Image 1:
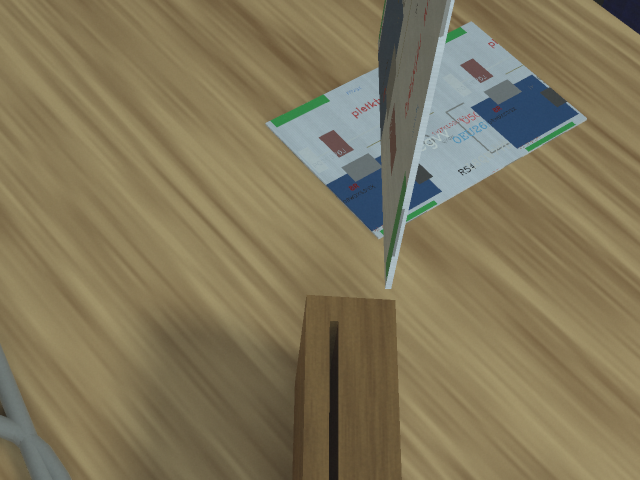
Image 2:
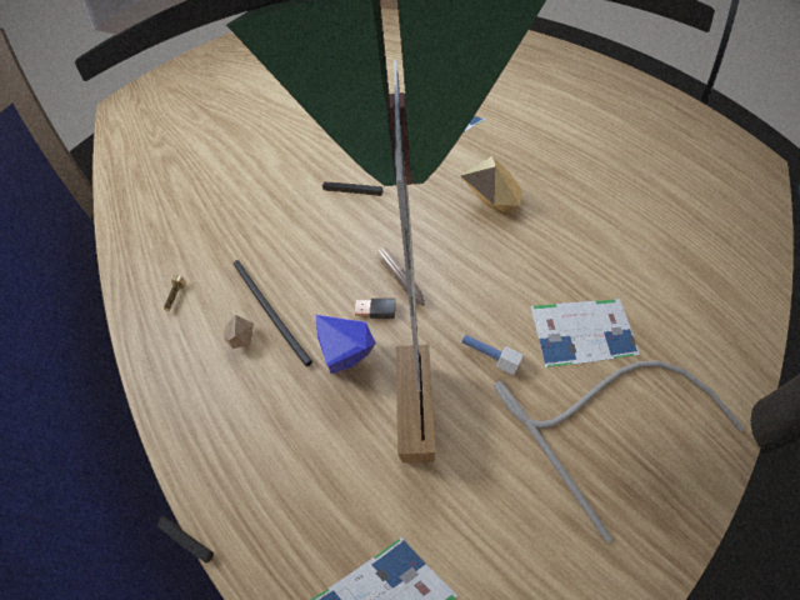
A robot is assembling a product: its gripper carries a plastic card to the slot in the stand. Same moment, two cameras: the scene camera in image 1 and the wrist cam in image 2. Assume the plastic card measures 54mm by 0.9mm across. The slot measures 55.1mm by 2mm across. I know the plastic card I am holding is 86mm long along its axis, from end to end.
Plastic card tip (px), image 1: [383, 156]
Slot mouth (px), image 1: [333, 425]
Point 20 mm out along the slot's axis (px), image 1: [343, 375]
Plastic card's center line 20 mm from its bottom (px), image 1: [400, 65]
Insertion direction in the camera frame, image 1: [-0.08, 0.63, 0.77]
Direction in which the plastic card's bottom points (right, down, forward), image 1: [-0.08, 0.63, 0.77]
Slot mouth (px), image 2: [421, 395]
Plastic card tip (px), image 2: [415, 322]
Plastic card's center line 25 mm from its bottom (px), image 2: [412, 283]
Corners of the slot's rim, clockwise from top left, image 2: [417, 353], [420, 353], [424, 440], [421, 440]
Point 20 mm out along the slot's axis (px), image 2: [420, 383]
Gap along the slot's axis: 8.53 cm
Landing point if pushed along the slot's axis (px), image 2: [421, 395]
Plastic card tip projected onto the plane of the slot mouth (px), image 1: [333, 424]
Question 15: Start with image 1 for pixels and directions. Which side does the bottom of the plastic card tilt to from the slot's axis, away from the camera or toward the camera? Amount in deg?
0 deg
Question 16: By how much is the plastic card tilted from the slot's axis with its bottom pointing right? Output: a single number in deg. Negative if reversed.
0
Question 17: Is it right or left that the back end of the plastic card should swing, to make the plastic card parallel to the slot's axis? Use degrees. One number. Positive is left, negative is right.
0
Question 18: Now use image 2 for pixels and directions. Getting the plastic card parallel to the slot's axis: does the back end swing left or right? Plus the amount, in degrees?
0 deg
